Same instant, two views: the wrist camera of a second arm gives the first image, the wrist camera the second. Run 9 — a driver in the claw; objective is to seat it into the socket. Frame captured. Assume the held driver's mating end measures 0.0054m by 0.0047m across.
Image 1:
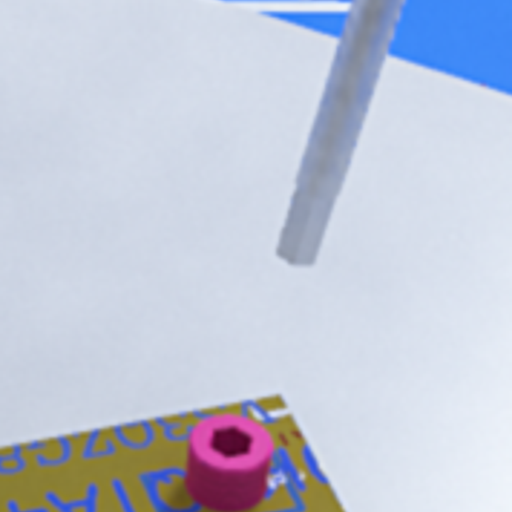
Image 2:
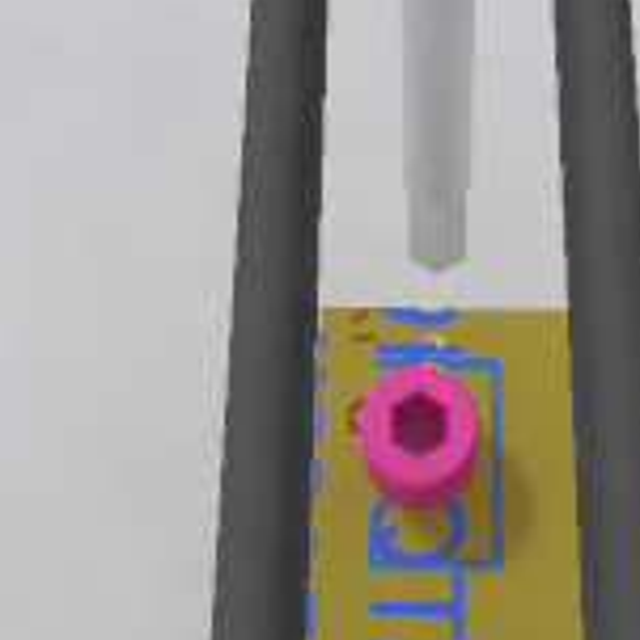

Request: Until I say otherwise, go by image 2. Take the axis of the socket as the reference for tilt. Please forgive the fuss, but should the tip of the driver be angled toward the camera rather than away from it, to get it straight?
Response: No

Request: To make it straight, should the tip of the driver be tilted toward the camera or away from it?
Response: The tip should be tilted 9° away from the camera.

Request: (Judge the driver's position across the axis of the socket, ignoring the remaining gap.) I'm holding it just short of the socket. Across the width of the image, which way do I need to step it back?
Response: To the left.

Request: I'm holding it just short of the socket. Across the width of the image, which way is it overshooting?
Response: To the right.

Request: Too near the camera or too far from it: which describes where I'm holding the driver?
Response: Too far from it.

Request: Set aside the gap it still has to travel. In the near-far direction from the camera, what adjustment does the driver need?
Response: Move it nearer the camera.
